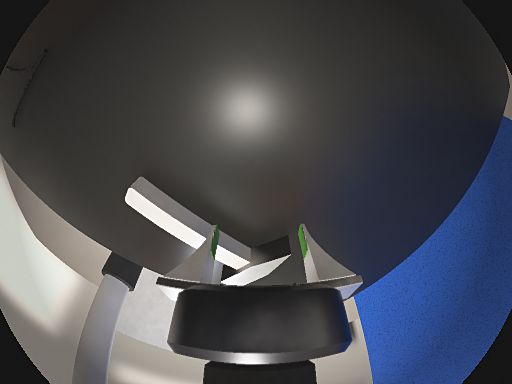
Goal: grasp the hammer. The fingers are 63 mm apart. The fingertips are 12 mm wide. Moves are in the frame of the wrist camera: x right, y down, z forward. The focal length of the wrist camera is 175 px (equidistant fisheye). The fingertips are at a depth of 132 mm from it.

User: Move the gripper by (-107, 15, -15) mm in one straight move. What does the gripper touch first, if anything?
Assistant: Nothing

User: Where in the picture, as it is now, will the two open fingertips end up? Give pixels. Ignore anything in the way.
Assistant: (109, 240) and (161, 248)

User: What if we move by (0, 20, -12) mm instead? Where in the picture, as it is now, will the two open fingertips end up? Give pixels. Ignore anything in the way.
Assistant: (216, 259) and (301, 258)

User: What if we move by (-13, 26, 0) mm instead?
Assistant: (204, 259) and (281, 260)

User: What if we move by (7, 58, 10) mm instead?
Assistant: (231, 287) and (299, 286)

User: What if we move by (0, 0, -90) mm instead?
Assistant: (160, 287) and (364, 283)
